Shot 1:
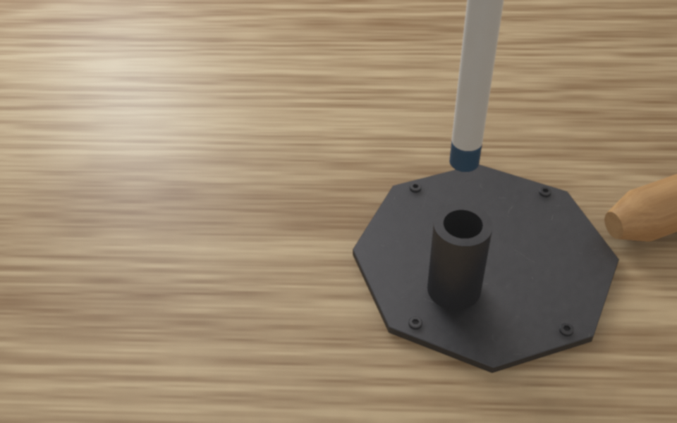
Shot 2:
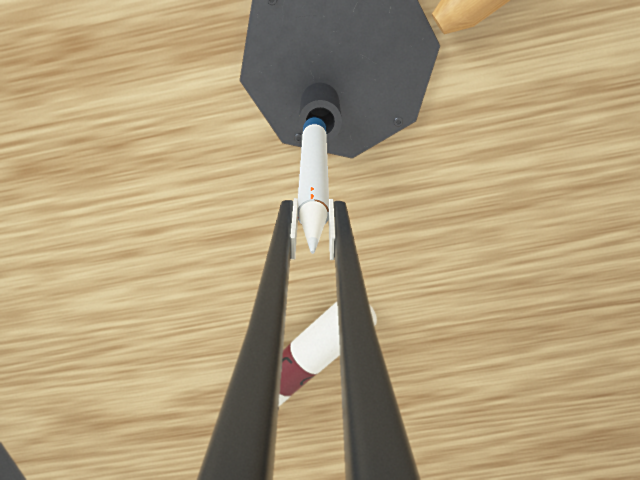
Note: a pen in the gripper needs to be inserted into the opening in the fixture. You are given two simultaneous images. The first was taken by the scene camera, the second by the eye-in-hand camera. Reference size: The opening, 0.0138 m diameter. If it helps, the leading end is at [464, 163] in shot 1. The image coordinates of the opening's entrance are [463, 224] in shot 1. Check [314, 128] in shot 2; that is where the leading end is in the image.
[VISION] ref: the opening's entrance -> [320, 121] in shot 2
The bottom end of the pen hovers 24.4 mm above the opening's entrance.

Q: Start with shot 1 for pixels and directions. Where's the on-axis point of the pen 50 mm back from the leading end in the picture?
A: [480, 37]
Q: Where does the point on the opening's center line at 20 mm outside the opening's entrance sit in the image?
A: [468, 183]
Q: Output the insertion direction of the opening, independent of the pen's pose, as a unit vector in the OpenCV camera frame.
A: [0.02, 0.69, 0.73]
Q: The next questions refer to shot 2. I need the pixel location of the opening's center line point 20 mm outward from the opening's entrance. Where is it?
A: [320, 134]
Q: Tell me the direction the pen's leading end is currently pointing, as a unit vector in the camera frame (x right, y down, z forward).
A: [0.00, -0.49, 0.87]
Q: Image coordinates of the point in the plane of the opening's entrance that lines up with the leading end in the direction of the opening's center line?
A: [314, 112]
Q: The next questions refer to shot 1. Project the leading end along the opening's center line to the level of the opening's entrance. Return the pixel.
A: [457, 214]
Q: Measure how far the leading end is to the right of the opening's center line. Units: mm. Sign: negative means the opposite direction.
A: -2.4
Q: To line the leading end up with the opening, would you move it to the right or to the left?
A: Right
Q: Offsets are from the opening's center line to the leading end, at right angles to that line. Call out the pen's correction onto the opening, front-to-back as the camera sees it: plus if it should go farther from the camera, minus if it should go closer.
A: -4.3 mm
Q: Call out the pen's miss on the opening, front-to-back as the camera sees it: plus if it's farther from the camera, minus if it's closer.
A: +4.3 mm
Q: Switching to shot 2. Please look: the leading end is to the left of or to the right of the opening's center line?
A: Left
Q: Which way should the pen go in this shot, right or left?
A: It should go right.
